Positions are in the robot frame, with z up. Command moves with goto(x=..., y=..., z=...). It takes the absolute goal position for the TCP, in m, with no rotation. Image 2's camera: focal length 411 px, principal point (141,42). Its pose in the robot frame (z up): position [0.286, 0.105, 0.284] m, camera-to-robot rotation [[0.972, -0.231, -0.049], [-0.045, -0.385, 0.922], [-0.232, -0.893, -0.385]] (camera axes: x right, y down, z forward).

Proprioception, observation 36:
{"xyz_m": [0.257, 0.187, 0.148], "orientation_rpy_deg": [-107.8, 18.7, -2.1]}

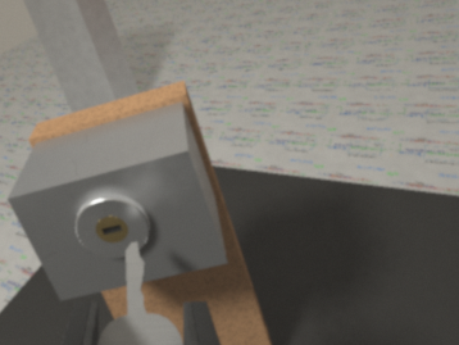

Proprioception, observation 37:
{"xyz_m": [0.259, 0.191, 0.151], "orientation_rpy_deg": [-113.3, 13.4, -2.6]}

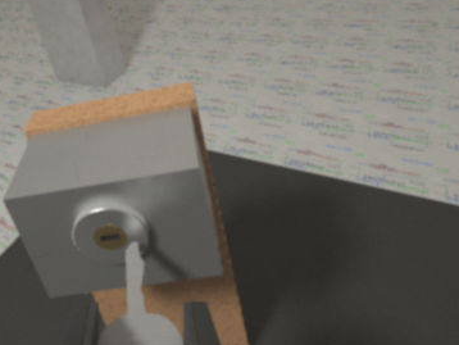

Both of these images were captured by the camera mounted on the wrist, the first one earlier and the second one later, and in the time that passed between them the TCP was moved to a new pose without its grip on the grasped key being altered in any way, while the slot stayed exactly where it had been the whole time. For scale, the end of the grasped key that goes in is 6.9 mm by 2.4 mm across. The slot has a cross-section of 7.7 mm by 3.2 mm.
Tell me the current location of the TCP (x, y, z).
[0.259, 0.191, 0.151]
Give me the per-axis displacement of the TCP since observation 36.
[0.002, 0.004, 0.003]
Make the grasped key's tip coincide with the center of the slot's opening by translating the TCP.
goto(x=0.250, y=0.194, z=0.154)
